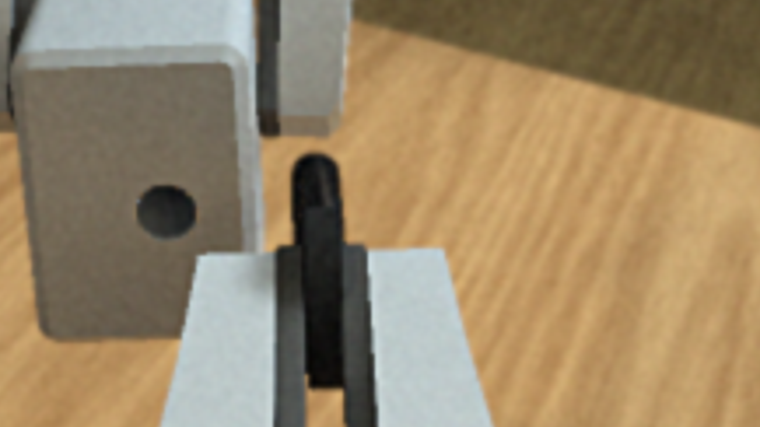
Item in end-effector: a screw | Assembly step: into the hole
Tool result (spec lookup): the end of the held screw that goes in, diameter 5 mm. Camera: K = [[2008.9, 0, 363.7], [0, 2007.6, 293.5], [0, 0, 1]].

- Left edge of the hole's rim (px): (136,211)
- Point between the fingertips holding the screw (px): (322,289)
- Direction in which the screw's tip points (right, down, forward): [-0.04, -0.47, 0.88]

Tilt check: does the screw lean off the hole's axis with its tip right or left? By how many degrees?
1.0° left
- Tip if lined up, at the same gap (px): (164,223)
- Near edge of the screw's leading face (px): (317,150)
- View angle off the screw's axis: 24.4°

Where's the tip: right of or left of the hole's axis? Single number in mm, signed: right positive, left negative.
14.5

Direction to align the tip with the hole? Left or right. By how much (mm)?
14.5 mm left

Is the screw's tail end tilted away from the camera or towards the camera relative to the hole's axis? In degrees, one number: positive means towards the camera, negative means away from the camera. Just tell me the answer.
-1.2
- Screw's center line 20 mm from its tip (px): (320,264)

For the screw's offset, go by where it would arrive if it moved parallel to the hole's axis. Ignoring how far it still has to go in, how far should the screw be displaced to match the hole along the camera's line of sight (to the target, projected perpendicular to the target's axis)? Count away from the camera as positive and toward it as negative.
+6.5 mm

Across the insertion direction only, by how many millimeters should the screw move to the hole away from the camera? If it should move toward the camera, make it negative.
+6.5 mm
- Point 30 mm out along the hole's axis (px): (146,353)
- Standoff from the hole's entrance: 2.5 mm
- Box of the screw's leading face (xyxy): [290, 151, 339, 195]
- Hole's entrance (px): (166,213)
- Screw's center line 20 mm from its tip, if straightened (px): (317,260)
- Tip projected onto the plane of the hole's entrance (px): (315,163)
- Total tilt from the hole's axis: 1.6°
